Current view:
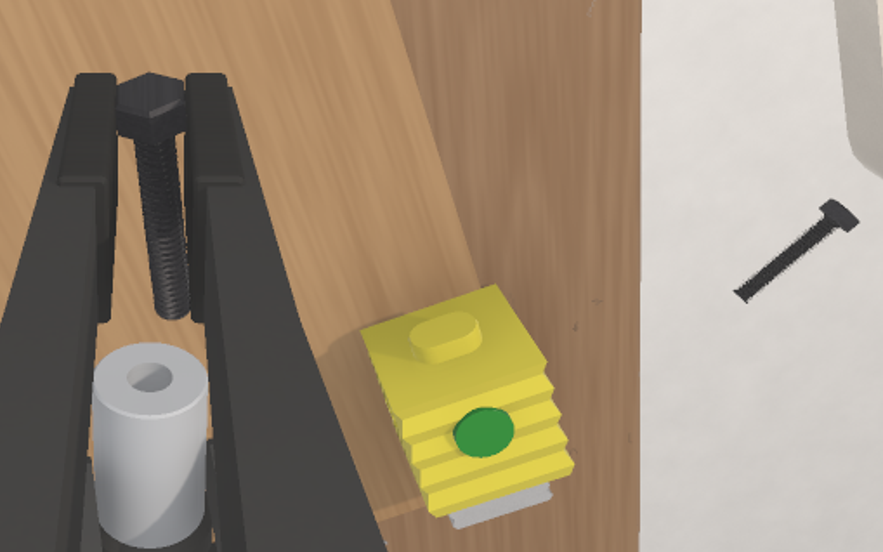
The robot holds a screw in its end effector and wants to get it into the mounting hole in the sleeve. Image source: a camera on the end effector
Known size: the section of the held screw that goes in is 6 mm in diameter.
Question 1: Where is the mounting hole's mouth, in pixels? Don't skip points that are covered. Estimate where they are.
[149, 377]

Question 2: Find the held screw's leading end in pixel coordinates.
[173, 307]

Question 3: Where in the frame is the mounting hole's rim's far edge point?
[150, 362]

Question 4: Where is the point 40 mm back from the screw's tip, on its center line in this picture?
[150, 100]

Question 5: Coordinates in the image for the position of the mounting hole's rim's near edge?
[149, 392]

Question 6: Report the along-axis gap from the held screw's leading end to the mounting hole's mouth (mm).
10.9 mm

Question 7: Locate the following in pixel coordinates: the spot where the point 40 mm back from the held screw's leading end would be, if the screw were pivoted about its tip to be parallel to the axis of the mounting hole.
[175, 71]

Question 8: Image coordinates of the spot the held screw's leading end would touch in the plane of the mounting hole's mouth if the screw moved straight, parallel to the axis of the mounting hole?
[172, 364]

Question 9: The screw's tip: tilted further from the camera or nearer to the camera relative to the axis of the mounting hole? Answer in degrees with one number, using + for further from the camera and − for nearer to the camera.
+12

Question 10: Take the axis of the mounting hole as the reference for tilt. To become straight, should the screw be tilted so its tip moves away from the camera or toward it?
It should be tilted so its tip moves toward the camera.

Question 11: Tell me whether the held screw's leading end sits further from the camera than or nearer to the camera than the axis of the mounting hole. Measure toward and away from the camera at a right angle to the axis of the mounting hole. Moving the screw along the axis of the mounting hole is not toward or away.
further

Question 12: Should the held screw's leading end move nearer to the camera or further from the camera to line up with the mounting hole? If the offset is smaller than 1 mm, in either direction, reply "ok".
nearer

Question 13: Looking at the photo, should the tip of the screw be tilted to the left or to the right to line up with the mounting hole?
To the left.

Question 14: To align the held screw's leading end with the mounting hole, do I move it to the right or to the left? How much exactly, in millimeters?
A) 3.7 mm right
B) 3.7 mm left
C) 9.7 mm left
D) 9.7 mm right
B
